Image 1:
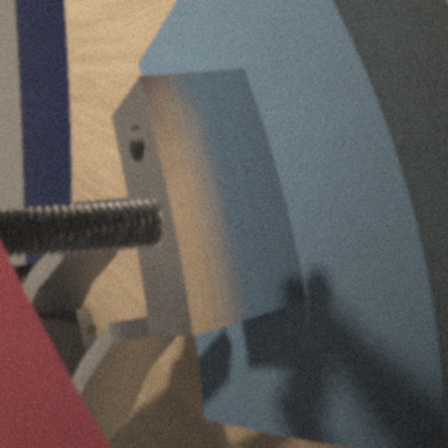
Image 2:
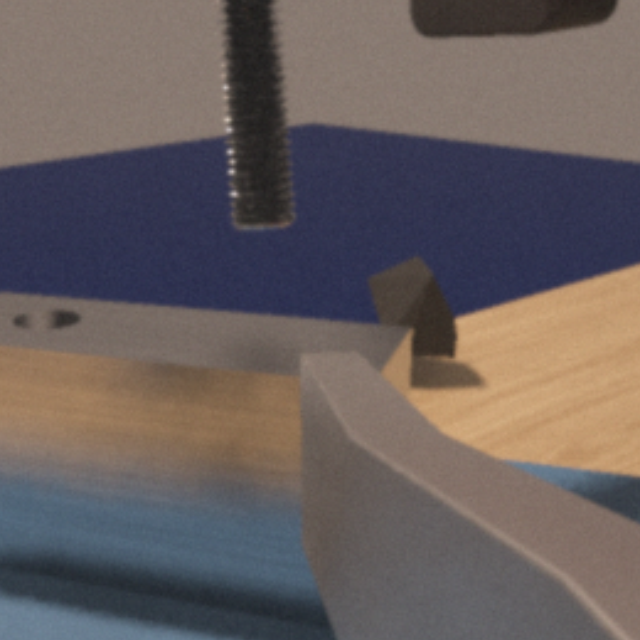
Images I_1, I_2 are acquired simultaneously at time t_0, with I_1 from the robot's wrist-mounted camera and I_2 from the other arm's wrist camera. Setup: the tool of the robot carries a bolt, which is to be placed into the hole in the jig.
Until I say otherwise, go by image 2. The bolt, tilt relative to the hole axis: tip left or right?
right
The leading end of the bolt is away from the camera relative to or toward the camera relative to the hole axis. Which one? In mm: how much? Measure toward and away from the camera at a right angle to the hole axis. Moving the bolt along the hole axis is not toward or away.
12.8 mm away
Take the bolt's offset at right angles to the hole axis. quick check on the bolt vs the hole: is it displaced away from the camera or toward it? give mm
away from the camera, 12.8 mm
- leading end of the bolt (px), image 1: [155, 223]
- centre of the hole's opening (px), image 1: [136, 144]
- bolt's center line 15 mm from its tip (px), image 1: [84, 229]
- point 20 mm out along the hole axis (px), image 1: [65, 151]
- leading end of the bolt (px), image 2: [263, 223]
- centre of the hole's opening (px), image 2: [47, 319]
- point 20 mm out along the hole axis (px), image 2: [40, 184]
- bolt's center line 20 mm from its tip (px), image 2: [254, 91]
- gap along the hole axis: 10.8 mm
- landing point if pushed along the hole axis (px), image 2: [263, 291]
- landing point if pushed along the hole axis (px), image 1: [200, 214]
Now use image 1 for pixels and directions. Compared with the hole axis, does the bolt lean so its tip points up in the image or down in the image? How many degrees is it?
4 degrees down
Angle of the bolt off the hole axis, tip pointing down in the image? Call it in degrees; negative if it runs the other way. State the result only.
4
